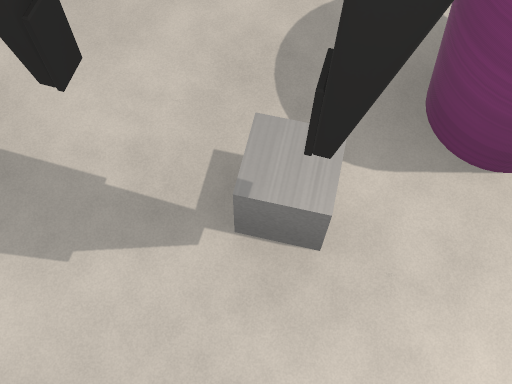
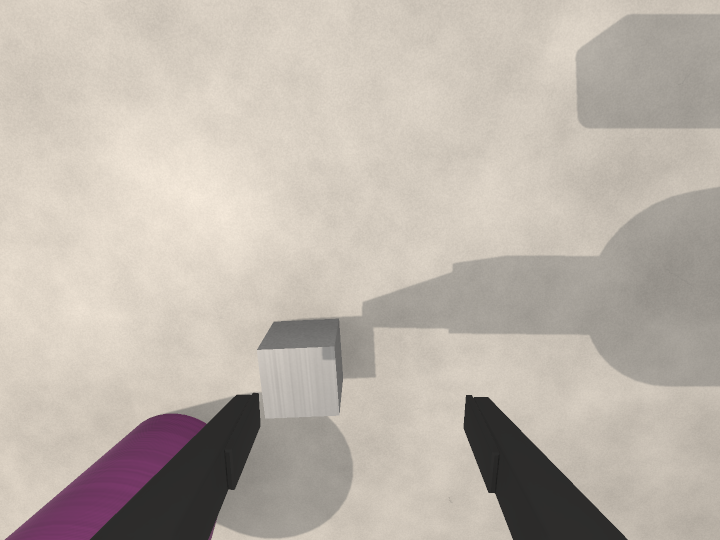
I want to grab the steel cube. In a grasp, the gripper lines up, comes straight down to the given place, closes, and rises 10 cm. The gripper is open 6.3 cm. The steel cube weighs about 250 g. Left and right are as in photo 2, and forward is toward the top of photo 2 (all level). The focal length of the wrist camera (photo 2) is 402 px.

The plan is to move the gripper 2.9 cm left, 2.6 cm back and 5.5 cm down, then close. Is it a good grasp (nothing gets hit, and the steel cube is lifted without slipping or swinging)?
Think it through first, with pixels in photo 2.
Open fingertips: [229, 390] and [367, 391]
Their height above the table: 1.8 cm
Way in: clear.
The fingers overlap it by 1.4 cm from their tips.
Width at the pads: 3.1 cm
Once gripped, the pads press on it head-on.
Weight: about 250 g
Center of mass: [304, 365], 1.3 cm horizontally from the middle of where it's gripped
The pads can hold that.
Answer: Yes.

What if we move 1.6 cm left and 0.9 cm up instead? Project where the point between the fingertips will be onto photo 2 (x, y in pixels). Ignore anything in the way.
[305, 428]
